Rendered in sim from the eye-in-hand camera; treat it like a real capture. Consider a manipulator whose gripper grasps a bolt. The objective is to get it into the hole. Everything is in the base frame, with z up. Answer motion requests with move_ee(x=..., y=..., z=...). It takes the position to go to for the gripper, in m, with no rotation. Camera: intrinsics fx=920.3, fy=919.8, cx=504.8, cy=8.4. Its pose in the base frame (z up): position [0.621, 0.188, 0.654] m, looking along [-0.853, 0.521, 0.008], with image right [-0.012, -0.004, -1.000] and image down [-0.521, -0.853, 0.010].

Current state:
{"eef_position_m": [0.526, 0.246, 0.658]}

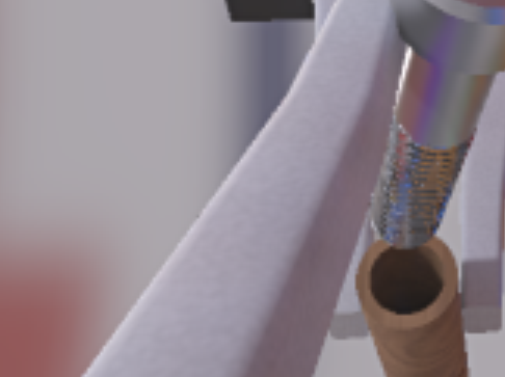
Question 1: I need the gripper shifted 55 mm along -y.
move_ee(x=0.526, y=0.191, z=0.658)
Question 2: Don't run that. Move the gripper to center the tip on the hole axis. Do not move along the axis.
move_ee(x=0.527, y=0.240, z=0.658)
